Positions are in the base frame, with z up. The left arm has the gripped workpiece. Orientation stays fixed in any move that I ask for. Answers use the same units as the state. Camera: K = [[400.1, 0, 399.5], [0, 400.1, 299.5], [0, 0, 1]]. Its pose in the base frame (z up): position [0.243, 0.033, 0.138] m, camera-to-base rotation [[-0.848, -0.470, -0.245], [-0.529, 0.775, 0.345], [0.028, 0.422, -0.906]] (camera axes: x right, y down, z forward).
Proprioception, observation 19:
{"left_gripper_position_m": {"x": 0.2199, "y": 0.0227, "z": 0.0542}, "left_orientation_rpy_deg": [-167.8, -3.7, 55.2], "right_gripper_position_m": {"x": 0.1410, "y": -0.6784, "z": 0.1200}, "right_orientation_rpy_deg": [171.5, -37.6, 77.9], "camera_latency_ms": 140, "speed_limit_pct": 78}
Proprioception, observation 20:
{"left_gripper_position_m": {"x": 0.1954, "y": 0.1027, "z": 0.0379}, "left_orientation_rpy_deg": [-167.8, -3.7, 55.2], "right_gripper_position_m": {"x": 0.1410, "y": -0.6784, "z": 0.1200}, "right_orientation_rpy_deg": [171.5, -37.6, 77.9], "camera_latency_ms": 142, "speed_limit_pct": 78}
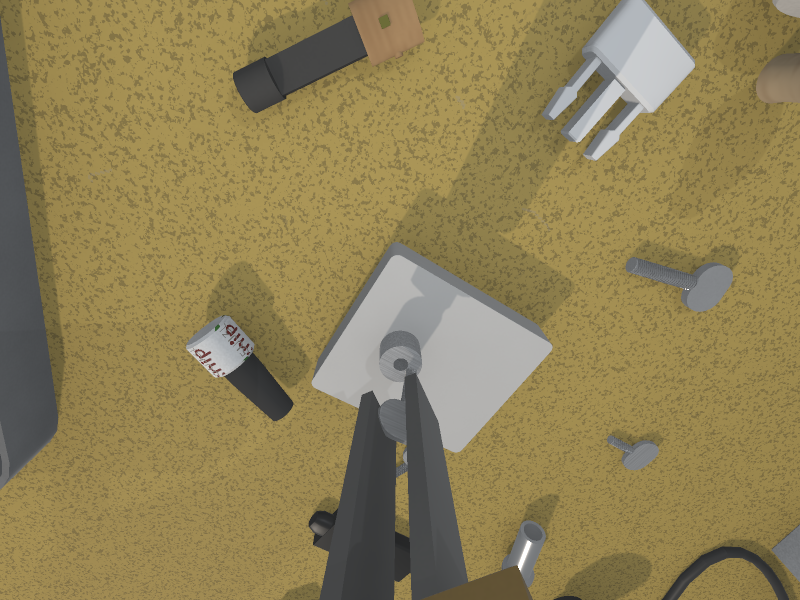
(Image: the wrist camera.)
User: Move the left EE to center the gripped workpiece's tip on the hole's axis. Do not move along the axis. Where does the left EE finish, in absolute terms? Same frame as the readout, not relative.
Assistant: {"x": 0.1996, "y": 0.1028, "z": 0.0379}
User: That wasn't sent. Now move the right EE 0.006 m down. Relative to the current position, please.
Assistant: {"x": 0.0000, "y": 0.0000, "z": -0.0060}
